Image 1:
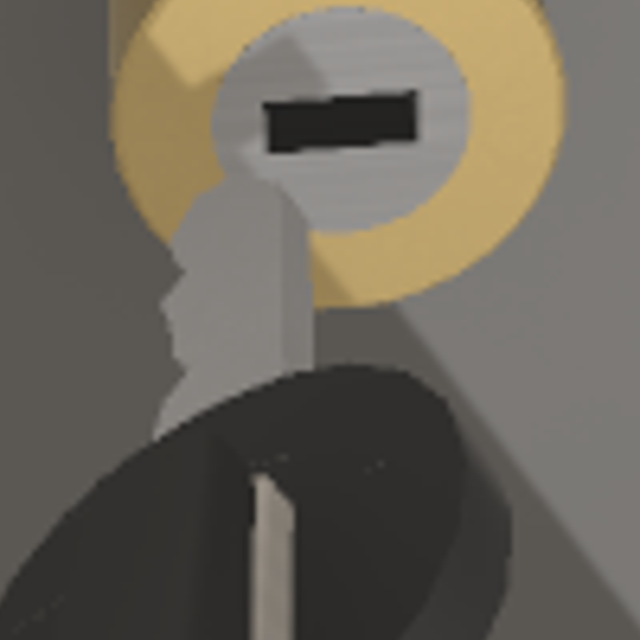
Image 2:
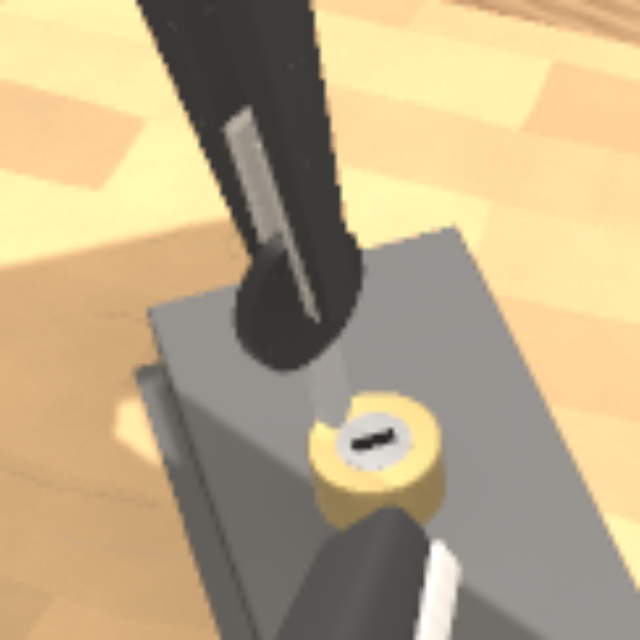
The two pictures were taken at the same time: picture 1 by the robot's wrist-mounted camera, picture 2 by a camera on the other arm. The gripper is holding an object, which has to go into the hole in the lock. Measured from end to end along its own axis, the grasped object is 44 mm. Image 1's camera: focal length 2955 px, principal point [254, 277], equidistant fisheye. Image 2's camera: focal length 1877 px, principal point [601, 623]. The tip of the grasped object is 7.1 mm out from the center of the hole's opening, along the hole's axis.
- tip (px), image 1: [229, 205]
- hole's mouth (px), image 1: [342, 122]
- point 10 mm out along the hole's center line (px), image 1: [360, 223]
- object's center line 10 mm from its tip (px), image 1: [229, 319]
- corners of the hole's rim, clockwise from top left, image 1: [263, 102], [417, 89], [419, 141], [266, 154]
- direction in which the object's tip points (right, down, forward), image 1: [0.00, -0.56, 0.83]
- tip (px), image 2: [335, 424]
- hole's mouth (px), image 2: [374, 441]
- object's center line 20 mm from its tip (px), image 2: [313, 345]
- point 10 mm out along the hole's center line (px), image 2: [368, 402]
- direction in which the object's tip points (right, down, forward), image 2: [0.06, 0.56, 0.83]
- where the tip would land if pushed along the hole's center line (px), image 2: [340, 451]
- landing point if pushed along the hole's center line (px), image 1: [222, 134]

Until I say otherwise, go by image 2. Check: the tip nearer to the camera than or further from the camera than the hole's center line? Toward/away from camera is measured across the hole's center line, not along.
nearer

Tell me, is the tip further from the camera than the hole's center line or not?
no

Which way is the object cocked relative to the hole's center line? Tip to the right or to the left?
right

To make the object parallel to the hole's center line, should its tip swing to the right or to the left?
left

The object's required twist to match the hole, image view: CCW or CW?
CW

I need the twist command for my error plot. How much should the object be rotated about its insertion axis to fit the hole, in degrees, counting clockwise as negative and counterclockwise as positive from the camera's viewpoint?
-30°

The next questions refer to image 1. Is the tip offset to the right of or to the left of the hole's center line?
left

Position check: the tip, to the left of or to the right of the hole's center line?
left
